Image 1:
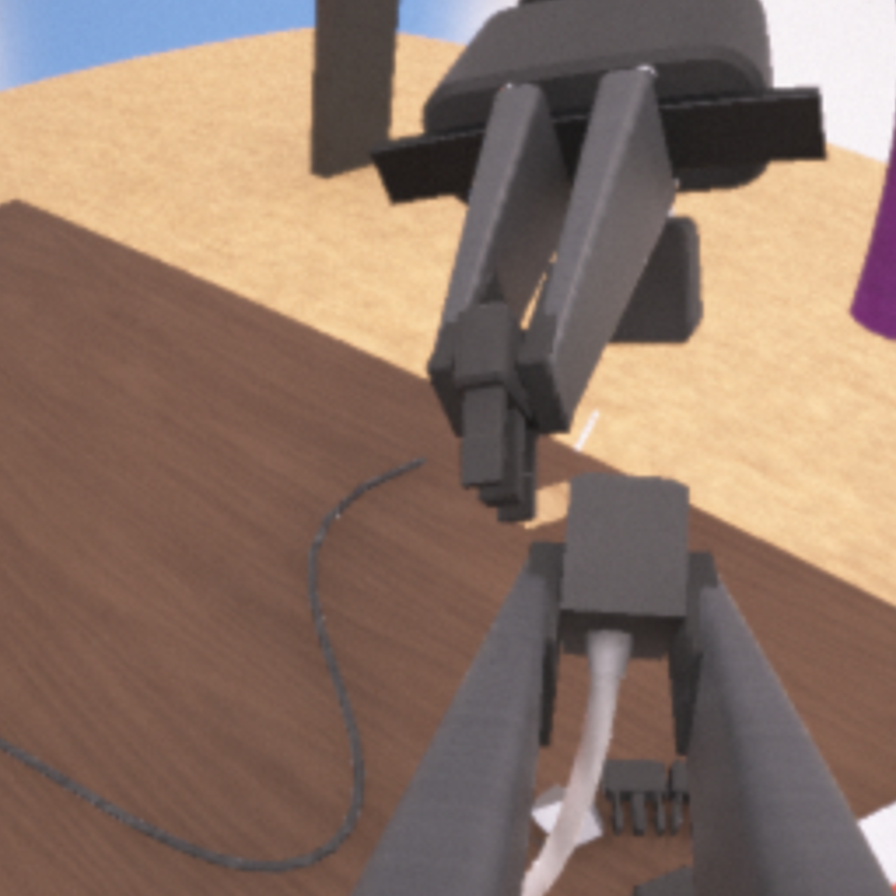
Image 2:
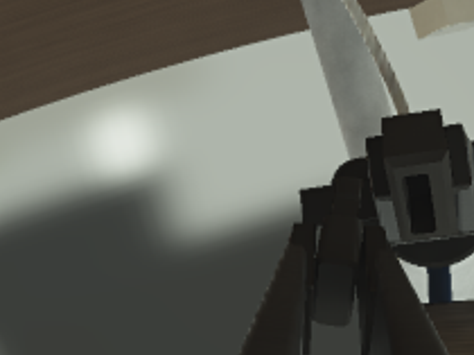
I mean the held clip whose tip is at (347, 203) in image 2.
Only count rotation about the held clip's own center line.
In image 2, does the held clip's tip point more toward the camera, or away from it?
Away

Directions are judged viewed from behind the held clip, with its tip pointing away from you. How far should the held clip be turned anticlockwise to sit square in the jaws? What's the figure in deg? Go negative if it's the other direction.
0

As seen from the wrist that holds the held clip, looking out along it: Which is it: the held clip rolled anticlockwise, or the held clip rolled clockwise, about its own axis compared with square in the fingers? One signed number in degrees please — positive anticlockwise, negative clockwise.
0
